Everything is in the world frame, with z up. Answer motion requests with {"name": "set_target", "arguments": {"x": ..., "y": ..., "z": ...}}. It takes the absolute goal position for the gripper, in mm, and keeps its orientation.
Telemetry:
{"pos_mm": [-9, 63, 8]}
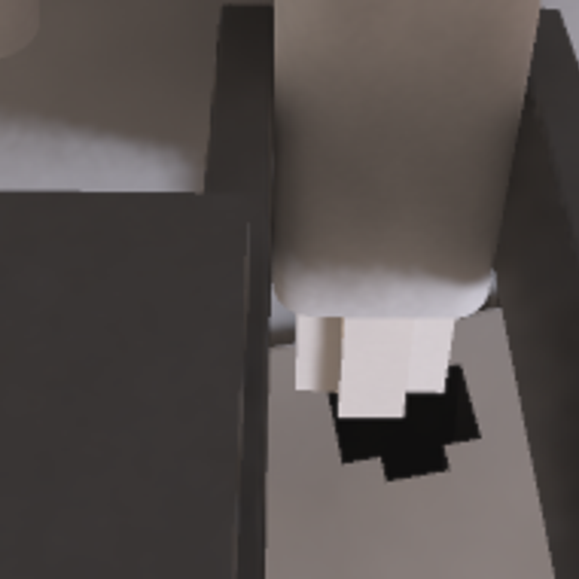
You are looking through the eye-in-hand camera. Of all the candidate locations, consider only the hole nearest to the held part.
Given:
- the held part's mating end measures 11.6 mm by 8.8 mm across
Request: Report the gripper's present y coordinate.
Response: 63 mm

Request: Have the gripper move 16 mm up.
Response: {"name": "set_target", "arguments": {"x": -9, "y": 63, "z": 24}}
